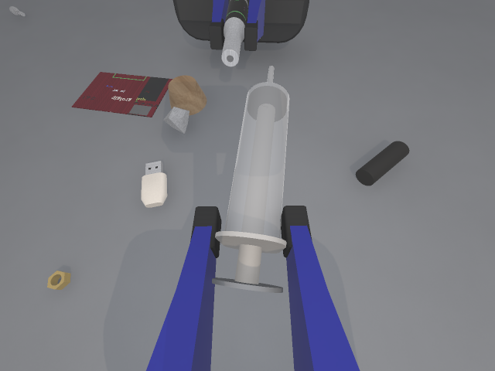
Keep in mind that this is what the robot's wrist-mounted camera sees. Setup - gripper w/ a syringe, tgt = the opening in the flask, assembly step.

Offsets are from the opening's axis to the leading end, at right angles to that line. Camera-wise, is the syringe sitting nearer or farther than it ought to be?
nearer

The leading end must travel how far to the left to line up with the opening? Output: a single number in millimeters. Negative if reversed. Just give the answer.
26

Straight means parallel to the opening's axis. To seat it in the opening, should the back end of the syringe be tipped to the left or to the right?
right

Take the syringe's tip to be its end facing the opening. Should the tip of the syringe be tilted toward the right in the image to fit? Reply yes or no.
no

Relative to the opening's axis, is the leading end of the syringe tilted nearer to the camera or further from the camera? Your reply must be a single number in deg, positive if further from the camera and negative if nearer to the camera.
-6.8

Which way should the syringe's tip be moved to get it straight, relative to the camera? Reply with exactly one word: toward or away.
away
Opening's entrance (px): [230, 58]
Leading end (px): [271, 67]
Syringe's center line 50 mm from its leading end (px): [263, 139]
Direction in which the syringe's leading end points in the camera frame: [0.13, -0.92, 0.37]
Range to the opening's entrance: 16.0 cm
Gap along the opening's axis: 16 mm
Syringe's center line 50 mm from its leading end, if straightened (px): [271, 132]
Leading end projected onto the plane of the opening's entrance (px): [271, 52]
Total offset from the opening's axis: 27 mm
